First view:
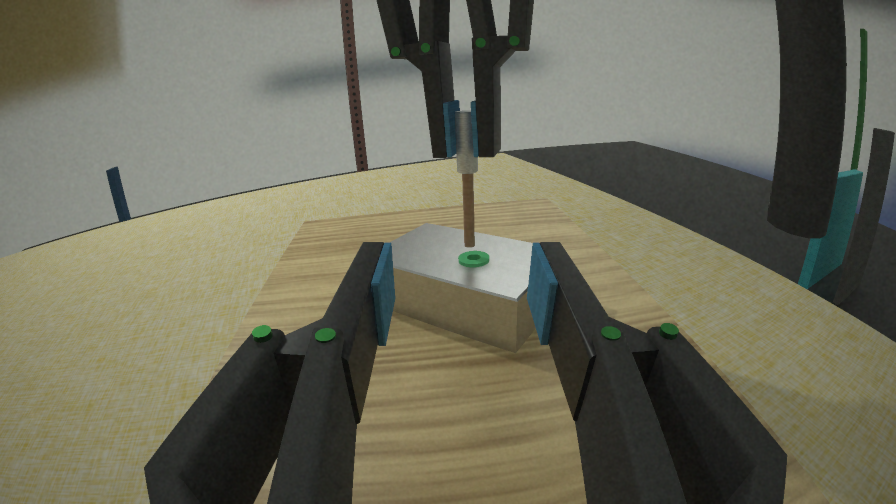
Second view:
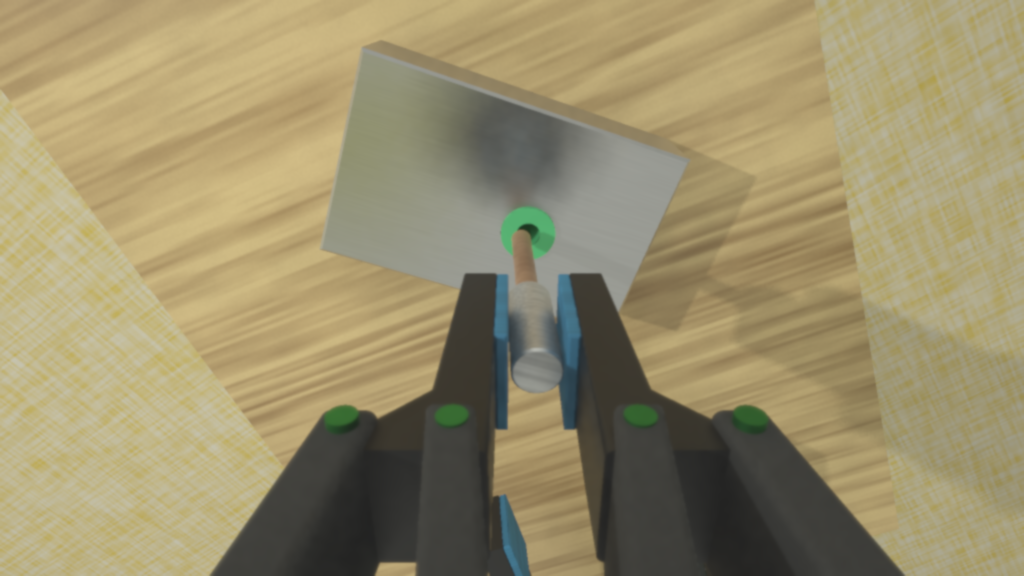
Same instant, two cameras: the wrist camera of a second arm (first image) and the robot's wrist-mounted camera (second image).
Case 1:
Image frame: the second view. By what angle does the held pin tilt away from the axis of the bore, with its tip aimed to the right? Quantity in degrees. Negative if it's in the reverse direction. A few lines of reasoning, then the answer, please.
Tip at (521, 238)
50 mm back along its center line: (530, 318)
If it were straight, that would be at (526, 318)
The difference has a component of 4.4 px to the right
At about 4.38 px/mm, that's 4.4 / 4.38 = 1.0 mm
Its tail end leans asin(1.0 / 50) = 1° that way, so its tip points to the left
Answer: -1

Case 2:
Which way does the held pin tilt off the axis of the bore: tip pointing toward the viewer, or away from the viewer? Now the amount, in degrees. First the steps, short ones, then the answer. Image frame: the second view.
Tip at (521, 238)
50 mm back along its center line: (530, 318)
If it were straight, that would be at (526, 318)
The difference has a component of 0.1 px away from the viewer
At about 3.83 px/mm, that's 0.1 / 3.83 = 0.0 mm
Its tail end leans asin(0.0 / 50) = 0° that way
Answer: 0°

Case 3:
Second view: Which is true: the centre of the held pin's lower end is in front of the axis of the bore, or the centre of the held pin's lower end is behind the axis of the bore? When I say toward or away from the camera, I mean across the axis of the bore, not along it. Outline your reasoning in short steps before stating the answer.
The second view: tip at (521, 238), bore at (528, 234)
The first view: tip at (469, 245), bore at (473, 257)
Let g be the gap along the axis, d the offset away from the second view's camera, and s the offset to the right in the second view
s ≈ -2.3 mm
In the second view it looks 1.0 mm out along the axis: 0.36 g + 0.93 d + 0.02 s = 1.0
In the first view it looks 6.4 mm out along the axis: 0.9 g - 0.42 d - 0.07 s = 6.4
Solving: g = 6.3 mm, d = -1.3 mm
Answer: in front

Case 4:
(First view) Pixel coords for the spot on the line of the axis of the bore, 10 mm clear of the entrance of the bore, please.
(473, 240)

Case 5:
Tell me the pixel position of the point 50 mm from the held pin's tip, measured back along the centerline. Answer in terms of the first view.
(467, 154)

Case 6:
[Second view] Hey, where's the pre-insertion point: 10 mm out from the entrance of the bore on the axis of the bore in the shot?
(529, 246)

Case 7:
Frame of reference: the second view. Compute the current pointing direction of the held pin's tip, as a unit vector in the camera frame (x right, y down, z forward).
[-0.03, -0.44, 0.90]

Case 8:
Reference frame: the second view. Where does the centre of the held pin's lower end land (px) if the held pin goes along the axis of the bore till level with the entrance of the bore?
(520, 231)

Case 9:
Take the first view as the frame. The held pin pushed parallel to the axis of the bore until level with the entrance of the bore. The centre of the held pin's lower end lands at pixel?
(470, 256)

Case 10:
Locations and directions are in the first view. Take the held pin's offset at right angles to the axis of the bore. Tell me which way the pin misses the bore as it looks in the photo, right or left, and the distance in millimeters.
Left, 2.0 millimeters
